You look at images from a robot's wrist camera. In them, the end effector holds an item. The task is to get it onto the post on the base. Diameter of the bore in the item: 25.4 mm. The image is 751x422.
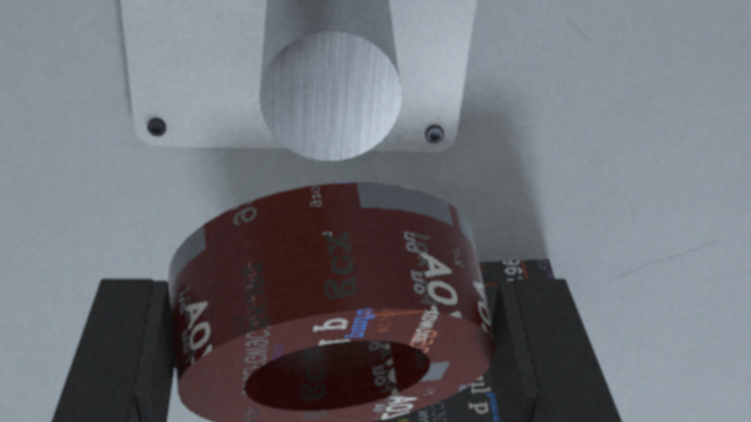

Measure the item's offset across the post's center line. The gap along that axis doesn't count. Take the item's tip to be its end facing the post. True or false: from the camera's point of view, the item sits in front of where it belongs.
False

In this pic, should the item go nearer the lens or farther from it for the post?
Nearer

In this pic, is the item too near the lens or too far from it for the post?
Too far

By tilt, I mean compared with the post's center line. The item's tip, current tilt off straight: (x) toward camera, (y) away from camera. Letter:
x

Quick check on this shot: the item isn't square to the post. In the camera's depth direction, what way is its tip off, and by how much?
Toward the camera, 24.4°

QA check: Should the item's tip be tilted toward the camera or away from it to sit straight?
The tip should be tilted 24.4° away from the camera.

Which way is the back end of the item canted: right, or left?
It's canted right.

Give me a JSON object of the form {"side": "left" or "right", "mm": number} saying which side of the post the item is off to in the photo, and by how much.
{"side": "left", "mm": 2}
